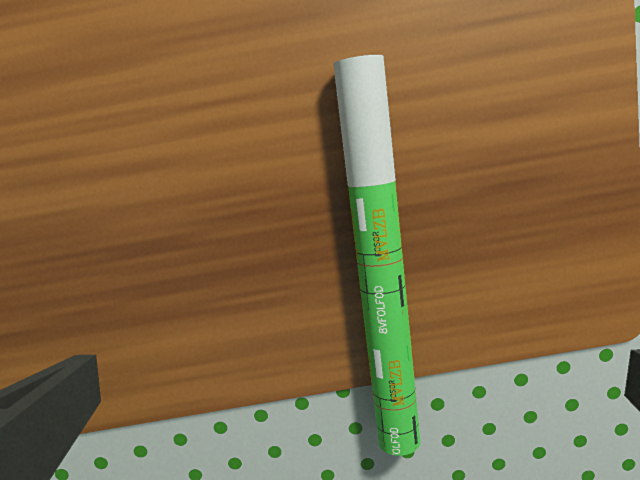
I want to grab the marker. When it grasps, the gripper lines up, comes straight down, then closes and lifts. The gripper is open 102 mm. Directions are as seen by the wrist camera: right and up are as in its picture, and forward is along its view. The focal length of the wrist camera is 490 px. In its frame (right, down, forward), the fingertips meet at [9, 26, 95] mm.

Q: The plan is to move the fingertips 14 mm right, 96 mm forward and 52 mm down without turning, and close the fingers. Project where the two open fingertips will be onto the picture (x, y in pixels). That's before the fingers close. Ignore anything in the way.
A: [246, 442] and [508, 439]

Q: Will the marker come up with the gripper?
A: Yes
